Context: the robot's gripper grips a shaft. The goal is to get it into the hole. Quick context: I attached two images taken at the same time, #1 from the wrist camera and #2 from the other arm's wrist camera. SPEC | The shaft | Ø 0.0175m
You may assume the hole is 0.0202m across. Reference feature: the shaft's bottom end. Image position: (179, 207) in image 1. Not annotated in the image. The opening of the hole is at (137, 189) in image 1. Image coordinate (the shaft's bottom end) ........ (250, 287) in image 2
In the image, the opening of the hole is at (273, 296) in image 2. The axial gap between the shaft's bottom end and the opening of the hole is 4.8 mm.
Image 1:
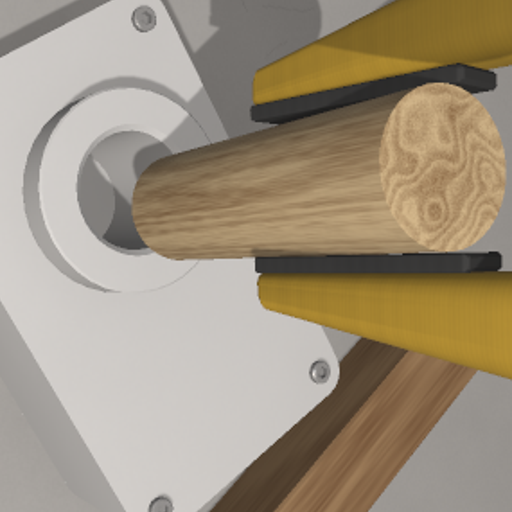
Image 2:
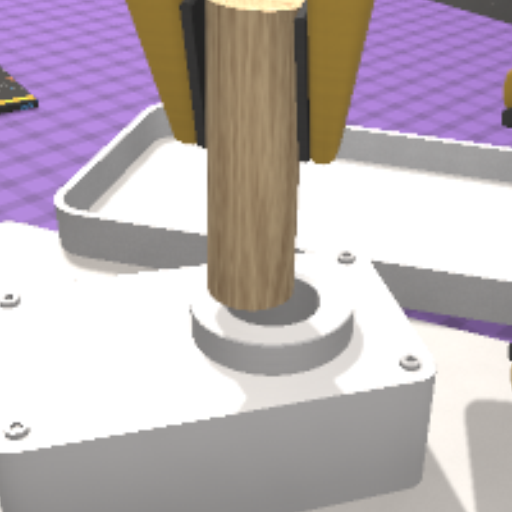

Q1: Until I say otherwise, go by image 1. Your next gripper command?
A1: Tilt the shaft's tail end 2.5 degrees farther from the camera, pivoting on its tip. Move the shaft 3.9 mm up in the image and 4.9 mm closer to the camera. Then guide it straight in.
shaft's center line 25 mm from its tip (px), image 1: (263, 194)
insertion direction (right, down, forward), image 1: [-0.47, 0.01, 0.88]
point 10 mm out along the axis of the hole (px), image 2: (273, 255)
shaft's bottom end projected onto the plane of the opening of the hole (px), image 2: (251, 307)
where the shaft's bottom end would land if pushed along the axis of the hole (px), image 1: (164, 209)
